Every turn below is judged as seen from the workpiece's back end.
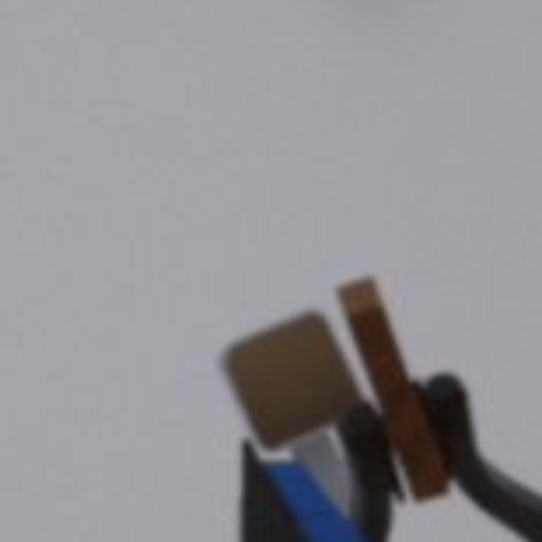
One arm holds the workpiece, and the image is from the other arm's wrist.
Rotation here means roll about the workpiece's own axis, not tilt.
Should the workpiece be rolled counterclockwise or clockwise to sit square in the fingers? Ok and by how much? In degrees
Clockwise, 10.2°
